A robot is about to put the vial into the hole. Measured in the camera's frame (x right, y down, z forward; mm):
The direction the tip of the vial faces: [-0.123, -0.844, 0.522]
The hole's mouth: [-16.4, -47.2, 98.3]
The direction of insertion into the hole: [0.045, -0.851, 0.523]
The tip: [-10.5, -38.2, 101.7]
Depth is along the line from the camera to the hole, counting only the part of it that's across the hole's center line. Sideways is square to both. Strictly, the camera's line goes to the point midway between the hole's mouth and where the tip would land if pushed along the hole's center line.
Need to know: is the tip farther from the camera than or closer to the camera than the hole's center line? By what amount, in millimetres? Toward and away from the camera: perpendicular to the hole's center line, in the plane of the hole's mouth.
5.7 mm farther

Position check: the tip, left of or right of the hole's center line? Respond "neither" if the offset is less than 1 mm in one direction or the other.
Right

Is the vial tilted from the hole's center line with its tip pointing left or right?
Left

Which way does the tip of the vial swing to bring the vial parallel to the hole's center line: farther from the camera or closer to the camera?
Closer
